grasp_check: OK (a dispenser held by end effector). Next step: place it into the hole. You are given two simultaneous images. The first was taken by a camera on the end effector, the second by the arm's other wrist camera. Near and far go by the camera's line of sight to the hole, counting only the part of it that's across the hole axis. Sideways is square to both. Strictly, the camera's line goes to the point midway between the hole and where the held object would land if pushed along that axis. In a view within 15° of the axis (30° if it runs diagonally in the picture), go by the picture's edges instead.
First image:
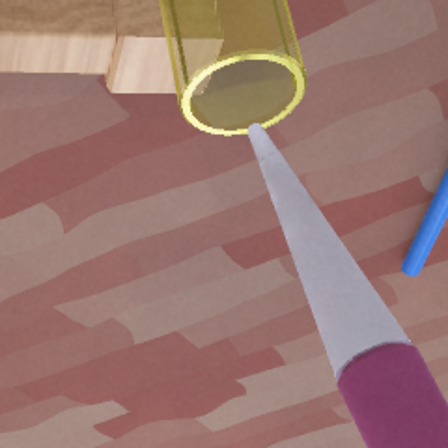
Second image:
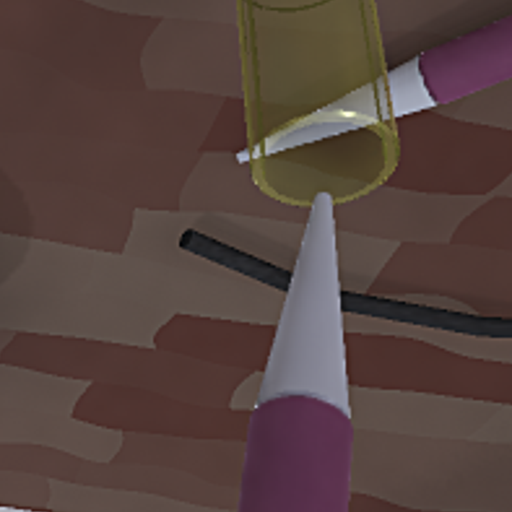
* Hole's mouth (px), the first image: (243,96)
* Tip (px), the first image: (253,128)
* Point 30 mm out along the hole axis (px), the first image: (286,290)
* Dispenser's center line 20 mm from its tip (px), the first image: (316,250)
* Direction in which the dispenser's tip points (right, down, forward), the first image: [-0.32, -0.83, 0.46]
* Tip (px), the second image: (323,198)
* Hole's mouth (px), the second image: (323,163)
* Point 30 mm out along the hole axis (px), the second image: (348,362)
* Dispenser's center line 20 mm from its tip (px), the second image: (311,313)
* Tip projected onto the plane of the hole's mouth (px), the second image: (318,164)
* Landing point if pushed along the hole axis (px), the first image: (246,93)
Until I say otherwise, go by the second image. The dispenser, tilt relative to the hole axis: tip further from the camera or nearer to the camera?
Further
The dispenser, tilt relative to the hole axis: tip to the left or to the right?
Right
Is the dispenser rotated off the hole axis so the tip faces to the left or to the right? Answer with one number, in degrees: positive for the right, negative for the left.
7.5
